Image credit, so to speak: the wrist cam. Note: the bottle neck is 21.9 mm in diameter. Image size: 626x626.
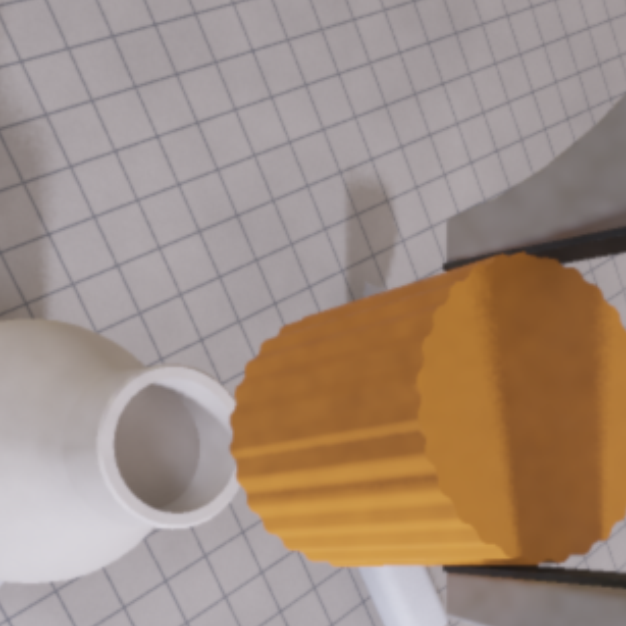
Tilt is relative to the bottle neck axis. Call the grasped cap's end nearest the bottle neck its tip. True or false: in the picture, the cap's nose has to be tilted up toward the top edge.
True

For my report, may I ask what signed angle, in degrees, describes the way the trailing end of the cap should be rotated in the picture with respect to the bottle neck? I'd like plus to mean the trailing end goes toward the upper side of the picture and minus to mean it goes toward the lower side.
-4°

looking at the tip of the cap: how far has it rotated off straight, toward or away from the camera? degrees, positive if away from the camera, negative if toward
+3°

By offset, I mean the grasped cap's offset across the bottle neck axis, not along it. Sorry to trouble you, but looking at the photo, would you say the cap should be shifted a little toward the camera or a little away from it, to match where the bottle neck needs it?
away
